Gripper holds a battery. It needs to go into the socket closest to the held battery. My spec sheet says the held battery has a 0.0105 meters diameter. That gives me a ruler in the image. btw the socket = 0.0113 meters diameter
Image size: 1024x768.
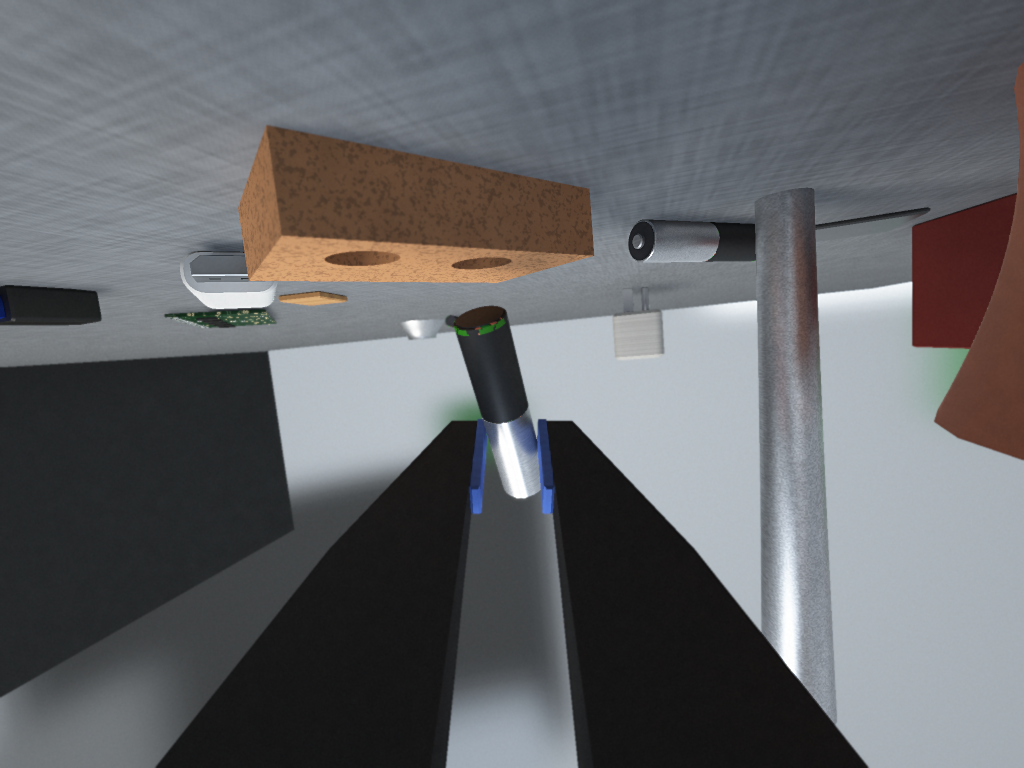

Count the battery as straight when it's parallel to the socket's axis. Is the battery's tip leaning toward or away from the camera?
It's leaning toward the camera.
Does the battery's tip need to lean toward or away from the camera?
It needs to lean away from the camera.
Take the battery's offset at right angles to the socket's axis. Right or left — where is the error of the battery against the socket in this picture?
Left
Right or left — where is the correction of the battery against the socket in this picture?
Right
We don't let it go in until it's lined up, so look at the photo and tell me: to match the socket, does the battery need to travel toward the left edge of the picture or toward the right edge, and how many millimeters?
Toward the right edge, 1.4 mm
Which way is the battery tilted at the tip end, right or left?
Left
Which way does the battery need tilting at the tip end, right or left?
Right
